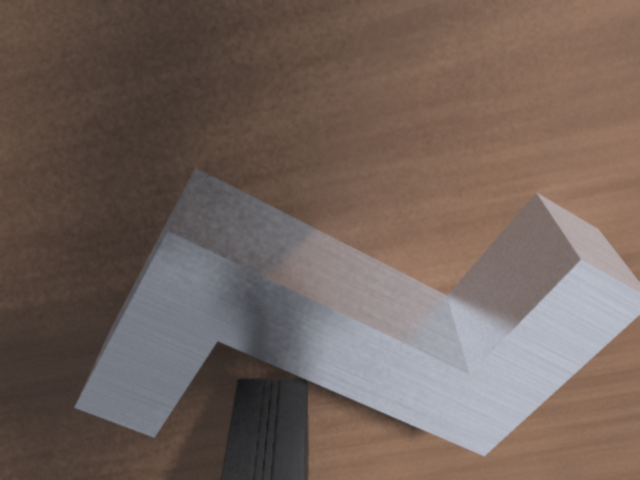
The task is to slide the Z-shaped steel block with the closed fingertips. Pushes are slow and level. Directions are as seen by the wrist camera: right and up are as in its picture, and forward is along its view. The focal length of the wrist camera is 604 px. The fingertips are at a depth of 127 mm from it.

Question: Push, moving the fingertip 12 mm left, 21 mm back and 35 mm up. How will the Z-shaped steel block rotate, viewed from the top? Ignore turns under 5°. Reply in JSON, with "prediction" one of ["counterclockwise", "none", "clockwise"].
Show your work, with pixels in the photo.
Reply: The push goes from (274, 418) to (197, 255).
In the photo, it goes mostly up.
The center of mass is at (343, 315). Projected to the push's height, it's at (344, 322).
The push's line passes left of the center of mass.
Pushing up, left of the center of mass, turns it clockwise.
Answer: {"prediction": "clockwise"}
